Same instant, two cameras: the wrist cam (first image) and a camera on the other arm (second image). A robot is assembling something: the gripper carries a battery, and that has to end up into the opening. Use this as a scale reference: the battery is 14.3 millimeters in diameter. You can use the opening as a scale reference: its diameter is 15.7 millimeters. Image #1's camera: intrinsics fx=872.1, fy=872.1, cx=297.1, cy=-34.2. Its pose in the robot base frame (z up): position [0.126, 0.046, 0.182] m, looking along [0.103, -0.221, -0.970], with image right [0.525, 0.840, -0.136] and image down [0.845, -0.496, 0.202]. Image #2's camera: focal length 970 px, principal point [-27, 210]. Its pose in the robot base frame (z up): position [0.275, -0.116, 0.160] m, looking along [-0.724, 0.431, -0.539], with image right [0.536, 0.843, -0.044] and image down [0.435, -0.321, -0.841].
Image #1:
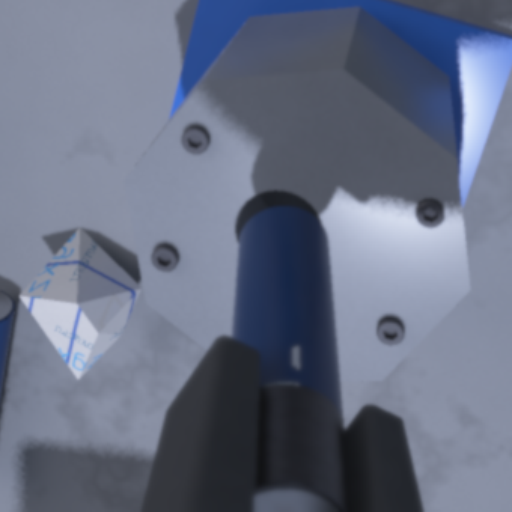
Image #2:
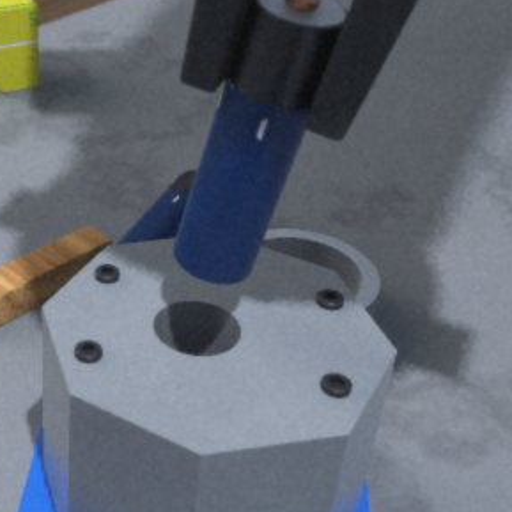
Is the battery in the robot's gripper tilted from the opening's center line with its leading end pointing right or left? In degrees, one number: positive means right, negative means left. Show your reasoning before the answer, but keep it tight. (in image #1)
Leading end at [283, 243]
30 mm back along its center line: [284, 389]
If it were straight, that would be at [247, 365]
The difference has a component of 42.1 px right
At about 8.0 px/mm, that's 42.1 / 8.0 = 5.3 mm
Its tail end leans asin(5.3 / 30) = 10° that way, so its leading end points left
So: -10
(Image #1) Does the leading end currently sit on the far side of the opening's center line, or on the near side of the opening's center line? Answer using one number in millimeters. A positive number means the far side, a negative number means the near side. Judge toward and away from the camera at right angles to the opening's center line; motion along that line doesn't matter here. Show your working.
Image #1: leading end at [283, 243], opening at [279, 231]
Image #2: leading end at [211, 258], opening at [196, 327]
Let g be the gap along the axis, d the offset away from image #1's camera, and s the offset to the right in image #1
s ≈ 1.3 mm
In image #1 it looks 1.5 mm out along the axis: 0.5 g + 0.87 d - 0.01 s = 1.5
In image #2 it looks 12.5 mm out along the axis: 0.78 g - 0.63 d - 0.01 s = 12.5
Solving: g = 11.9 mm, d = -5.1 mm
So: -5.1
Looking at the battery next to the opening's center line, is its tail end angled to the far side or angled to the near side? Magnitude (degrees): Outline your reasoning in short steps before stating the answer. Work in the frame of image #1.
Leading end at [283, 243]
30 mm back along its center line: [284, 389]
If it were straight, that would be at [247, 365]
The difference has a component of 13.0 px to the far side
At about 6.89 px/mm, that's 13.0 / 6.89 = 1.9 mm
Its tail end leans asin(1.9 / 30) = 4° that way, so its leading end points to the near side
So: far side, 4 degrees
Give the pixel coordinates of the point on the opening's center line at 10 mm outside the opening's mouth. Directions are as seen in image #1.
[269, 262]
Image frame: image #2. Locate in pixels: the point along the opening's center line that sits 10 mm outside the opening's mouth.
[201, 283]
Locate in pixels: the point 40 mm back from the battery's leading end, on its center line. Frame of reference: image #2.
[280, 64]
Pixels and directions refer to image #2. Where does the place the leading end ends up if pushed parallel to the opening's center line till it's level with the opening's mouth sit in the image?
[206, 310]
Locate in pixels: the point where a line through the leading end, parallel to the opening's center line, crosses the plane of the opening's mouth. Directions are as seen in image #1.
[294, 208]
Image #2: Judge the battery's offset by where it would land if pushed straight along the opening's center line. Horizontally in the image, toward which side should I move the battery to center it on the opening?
The left.
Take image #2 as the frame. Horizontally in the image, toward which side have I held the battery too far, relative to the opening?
The right.
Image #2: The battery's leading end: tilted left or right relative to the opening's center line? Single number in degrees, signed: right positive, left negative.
-10
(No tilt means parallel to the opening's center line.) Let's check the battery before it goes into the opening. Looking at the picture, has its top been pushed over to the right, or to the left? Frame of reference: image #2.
Right
